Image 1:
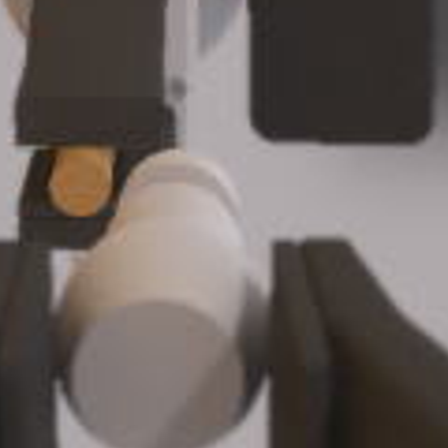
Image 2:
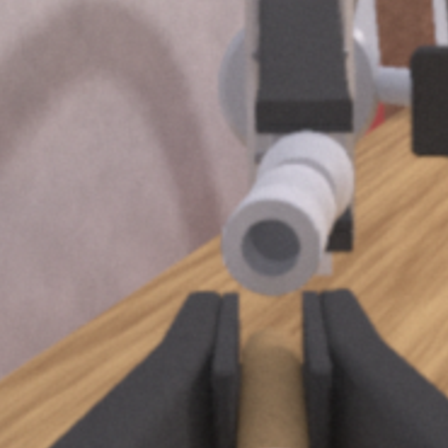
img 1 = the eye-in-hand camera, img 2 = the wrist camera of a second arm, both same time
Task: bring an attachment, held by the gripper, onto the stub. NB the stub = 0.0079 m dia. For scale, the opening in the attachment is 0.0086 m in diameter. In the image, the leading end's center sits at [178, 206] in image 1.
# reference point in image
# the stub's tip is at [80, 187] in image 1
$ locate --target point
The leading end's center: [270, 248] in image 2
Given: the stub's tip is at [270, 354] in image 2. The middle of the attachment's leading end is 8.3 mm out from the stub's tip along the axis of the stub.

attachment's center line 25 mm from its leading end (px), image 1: [173, 252]
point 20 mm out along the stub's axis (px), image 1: [71, 241]
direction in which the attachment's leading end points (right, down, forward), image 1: [0.03, -0.08, 1.00]
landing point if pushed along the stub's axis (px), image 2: [271, 265]
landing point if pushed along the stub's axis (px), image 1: [177, 185]

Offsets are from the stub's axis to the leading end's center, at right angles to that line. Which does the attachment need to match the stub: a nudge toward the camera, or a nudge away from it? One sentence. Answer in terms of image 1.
It needs a nudge away from the camera.

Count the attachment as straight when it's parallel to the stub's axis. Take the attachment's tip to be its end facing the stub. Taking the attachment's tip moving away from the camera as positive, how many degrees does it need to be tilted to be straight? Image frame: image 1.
-7°

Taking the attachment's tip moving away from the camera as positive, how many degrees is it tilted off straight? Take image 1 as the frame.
7°

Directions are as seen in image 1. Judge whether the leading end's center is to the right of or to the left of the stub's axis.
right

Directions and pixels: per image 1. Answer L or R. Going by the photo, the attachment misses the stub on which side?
R

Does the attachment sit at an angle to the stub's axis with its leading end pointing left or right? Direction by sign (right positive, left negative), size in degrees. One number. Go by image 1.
3

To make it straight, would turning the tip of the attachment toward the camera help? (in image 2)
No

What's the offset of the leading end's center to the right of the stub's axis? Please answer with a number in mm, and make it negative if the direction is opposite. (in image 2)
0
